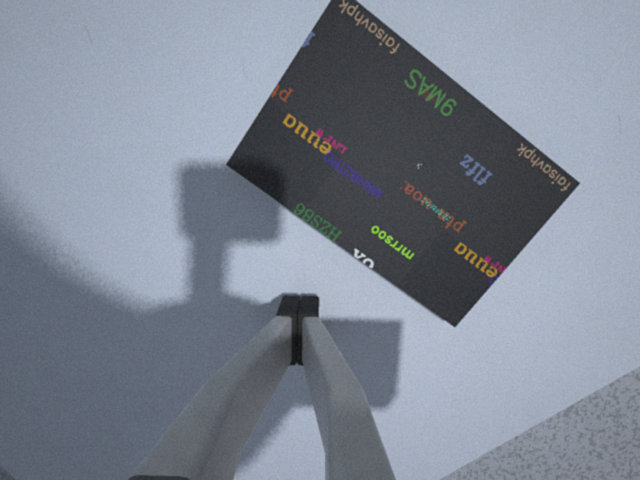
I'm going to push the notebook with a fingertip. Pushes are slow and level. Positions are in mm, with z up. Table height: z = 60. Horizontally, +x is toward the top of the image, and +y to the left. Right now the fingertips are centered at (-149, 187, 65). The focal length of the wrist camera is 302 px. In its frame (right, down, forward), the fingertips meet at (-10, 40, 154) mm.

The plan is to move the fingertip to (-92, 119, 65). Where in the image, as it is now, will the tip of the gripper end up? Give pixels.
(442, 206)

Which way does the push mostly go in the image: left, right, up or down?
right

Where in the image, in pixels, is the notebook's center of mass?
(399, 174)

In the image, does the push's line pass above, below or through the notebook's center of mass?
Below it

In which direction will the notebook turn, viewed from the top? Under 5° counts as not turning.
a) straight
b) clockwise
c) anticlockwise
c
